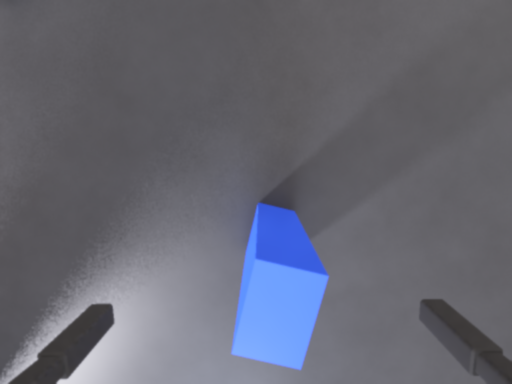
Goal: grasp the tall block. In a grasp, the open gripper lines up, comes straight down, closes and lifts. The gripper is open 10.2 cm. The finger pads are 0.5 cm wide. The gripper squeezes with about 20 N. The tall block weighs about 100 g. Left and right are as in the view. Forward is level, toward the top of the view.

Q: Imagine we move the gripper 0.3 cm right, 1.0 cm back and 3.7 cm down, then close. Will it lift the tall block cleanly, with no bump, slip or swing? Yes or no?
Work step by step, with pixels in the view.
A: Open fingertips: (162, 288) and (378, 284)
Their height above the table: 7.9 cm
Way in: clear.
The fingers overlap it by 2.7 cm from their tips.
Width at the pads: 2.9 cm
Once gripped, the pads press on it about 10° from head-on.
Weight: about 100 g
Center of mass: (272, 260), 0.2 cm horizontally from the middle of where it's gripped
The pads can hold that.
Answer: Yes

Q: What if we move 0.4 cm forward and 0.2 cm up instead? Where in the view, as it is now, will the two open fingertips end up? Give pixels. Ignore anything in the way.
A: (110, 305) and (423, 300)

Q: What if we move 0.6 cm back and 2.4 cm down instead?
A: (145, 293) and (385, 290)

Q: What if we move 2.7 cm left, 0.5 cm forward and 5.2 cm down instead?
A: (114, 245) and (310, 242)

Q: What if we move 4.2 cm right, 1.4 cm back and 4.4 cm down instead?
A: (245, 287) and (451, 284)

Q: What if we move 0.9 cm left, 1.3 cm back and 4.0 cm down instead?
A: (140, 289) and (351, 286)

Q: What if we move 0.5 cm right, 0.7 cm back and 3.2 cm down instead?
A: (163, 286) and (388, 282)

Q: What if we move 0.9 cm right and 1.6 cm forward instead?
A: (138, 269) and (452, 263)

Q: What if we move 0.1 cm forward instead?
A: (114, 311) and (419, 307)
